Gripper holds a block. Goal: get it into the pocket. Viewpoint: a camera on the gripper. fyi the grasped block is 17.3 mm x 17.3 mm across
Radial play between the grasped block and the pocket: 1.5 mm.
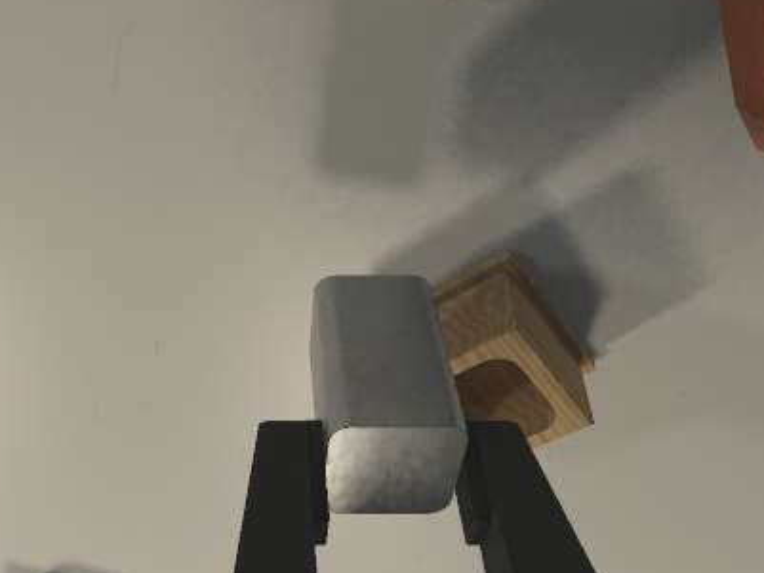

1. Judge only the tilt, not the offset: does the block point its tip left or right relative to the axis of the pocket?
Left
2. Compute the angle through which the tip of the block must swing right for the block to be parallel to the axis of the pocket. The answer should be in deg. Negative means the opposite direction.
5
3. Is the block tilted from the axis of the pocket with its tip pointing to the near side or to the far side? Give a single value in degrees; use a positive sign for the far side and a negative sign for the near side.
0
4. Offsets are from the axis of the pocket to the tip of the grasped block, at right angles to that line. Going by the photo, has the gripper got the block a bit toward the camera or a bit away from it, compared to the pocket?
A bit toward the camera, 25.1 mm.
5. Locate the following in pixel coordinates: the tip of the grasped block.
[368, 321]
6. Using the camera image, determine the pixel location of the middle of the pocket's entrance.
[481, 412]
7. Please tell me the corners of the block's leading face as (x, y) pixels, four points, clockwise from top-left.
[314, 274], [434, 274], [417, 363], [308, 363]
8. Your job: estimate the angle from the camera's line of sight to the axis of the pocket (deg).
47°
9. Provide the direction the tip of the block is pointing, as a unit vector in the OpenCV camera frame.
[0.00, -0.72, 0.69]
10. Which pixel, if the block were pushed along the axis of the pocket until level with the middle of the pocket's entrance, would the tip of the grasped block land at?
[368, 309]
